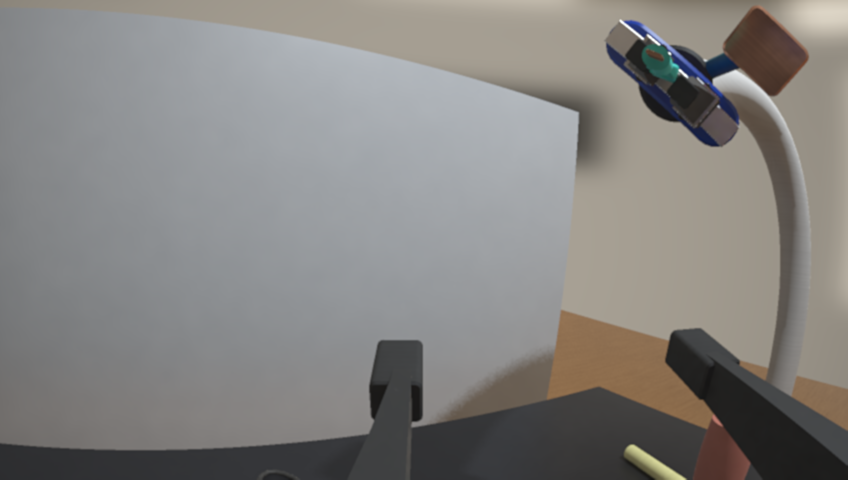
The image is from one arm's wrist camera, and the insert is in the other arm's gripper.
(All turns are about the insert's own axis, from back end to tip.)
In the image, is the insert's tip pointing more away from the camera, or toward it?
toward
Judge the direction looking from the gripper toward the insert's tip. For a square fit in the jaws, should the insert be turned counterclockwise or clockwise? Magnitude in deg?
counterclockwise, 20 deg
